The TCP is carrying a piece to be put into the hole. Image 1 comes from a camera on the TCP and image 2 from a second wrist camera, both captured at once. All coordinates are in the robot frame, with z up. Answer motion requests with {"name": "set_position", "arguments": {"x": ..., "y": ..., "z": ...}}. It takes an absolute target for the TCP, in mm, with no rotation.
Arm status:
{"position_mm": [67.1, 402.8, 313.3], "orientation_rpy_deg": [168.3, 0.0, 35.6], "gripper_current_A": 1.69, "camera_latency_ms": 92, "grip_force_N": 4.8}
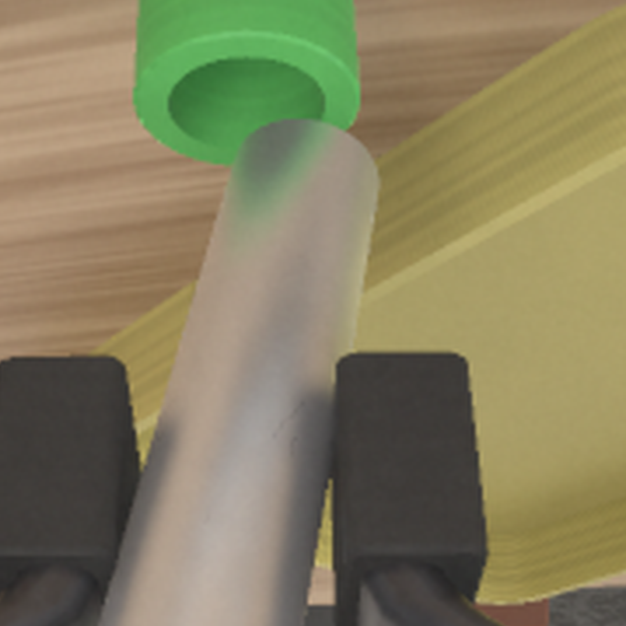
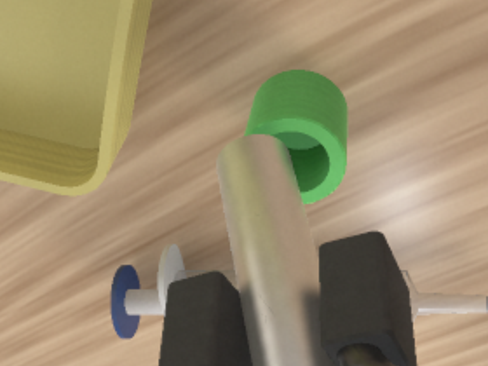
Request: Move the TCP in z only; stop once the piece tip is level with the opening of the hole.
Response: {"name": "set_position", "arguments": {"x": 67.1, "y": 402.8, "z": 310.5}}
